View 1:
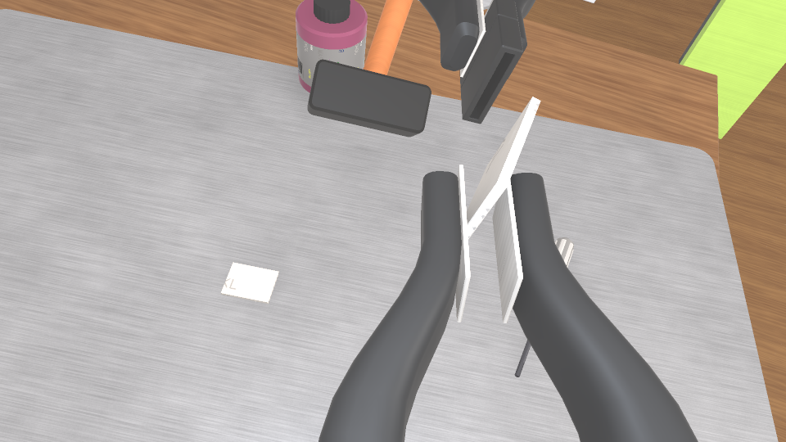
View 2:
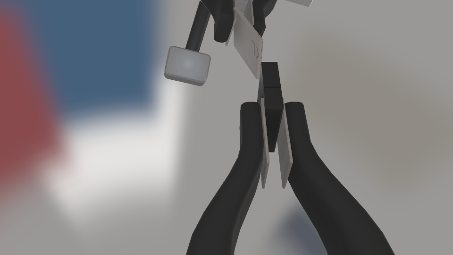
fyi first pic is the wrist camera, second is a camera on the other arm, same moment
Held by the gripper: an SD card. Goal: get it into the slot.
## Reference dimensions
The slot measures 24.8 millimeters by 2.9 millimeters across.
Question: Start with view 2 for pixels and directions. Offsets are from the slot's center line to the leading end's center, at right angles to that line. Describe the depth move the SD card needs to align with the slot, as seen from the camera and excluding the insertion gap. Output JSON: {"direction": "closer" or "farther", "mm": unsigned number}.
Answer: {"direction": "closer", "mm": 8.4}
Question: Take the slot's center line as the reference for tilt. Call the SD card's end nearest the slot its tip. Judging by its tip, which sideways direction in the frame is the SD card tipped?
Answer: Right
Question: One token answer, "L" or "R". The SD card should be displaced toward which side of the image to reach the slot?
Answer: R
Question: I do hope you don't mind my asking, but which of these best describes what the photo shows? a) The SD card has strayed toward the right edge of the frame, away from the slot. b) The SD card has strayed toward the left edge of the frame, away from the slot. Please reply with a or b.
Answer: b
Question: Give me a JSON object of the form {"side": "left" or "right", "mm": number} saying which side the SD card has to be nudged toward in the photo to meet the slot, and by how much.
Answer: {"side": "right", "mm": 1.5}
